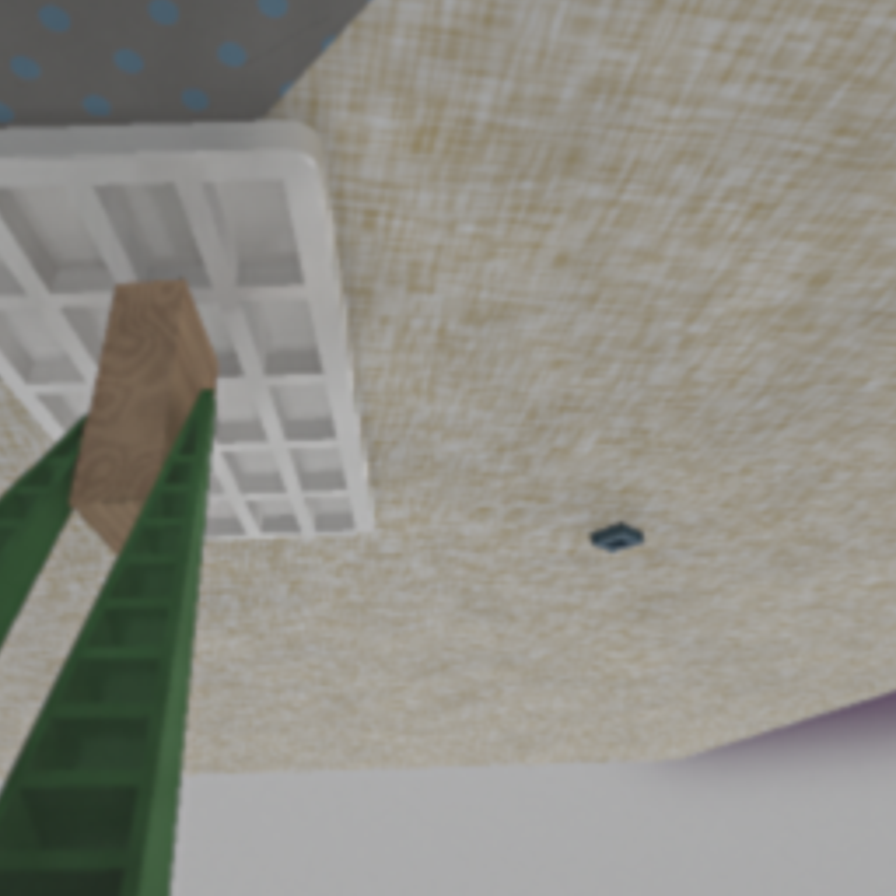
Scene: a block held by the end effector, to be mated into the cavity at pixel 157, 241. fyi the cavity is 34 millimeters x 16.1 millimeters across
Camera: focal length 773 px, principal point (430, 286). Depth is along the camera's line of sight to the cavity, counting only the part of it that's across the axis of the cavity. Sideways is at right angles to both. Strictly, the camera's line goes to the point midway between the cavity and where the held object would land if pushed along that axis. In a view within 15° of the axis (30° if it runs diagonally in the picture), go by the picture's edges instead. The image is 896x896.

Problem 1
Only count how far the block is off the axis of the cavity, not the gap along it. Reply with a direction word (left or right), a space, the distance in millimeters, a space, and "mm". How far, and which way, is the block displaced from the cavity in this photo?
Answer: right 6.4 mm
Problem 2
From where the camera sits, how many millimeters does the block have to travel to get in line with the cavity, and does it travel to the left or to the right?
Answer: 6.4 mm, to the left
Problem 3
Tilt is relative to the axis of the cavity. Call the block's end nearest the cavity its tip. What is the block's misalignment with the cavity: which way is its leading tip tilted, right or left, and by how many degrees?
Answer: Left, 2 degrees
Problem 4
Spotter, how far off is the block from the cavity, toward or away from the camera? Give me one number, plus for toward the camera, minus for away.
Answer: -14.6 mm
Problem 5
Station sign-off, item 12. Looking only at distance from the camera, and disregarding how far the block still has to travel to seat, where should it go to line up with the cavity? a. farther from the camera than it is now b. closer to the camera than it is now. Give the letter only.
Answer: b
